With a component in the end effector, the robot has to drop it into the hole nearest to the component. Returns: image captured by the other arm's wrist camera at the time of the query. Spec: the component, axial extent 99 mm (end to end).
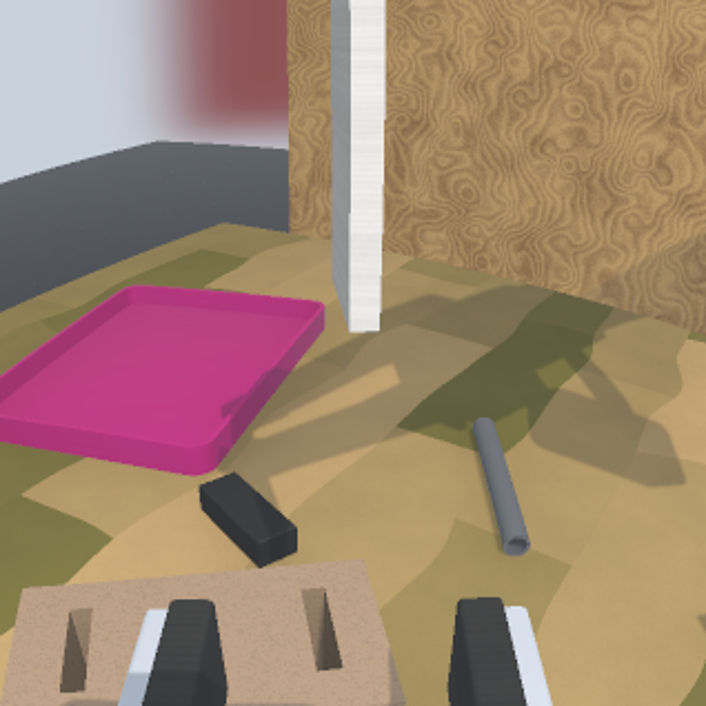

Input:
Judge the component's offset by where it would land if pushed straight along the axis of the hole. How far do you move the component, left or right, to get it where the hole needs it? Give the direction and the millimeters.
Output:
5 mm left
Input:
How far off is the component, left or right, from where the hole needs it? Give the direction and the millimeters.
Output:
5 mm right
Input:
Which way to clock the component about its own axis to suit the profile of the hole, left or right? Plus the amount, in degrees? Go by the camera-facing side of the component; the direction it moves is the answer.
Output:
3.7° right
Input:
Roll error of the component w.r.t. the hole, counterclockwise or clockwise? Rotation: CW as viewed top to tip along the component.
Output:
Clockwise
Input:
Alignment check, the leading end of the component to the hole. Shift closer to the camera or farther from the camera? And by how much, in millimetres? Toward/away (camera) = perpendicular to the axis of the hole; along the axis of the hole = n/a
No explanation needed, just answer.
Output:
1 mm closer
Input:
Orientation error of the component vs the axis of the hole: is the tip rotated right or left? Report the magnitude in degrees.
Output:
0.8° right
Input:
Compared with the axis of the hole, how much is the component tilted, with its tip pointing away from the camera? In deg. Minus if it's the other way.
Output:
-0.2
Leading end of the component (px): (353, 304)
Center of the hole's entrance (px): (320, 627)
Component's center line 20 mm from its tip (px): (354, 195)
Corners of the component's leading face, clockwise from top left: (332, 280), (357, 280), (379, 332), (349, 332)
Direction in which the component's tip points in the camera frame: [0.02, 0.79, 0.62]
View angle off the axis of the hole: 44.4°
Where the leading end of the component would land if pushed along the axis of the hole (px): (341, 624)
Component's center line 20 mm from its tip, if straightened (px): (356, 195)
